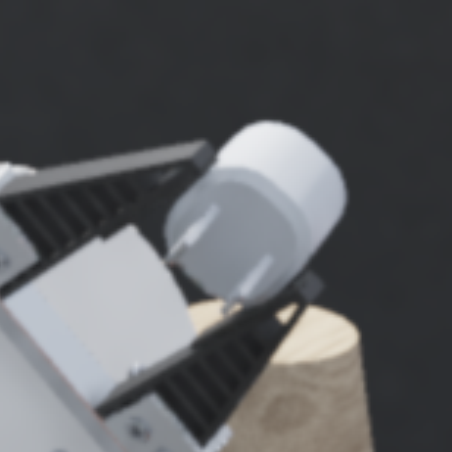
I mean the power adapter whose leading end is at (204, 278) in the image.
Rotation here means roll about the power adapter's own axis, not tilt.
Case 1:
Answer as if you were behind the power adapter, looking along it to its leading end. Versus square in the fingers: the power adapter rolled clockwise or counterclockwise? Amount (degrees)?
9 deg clockwise
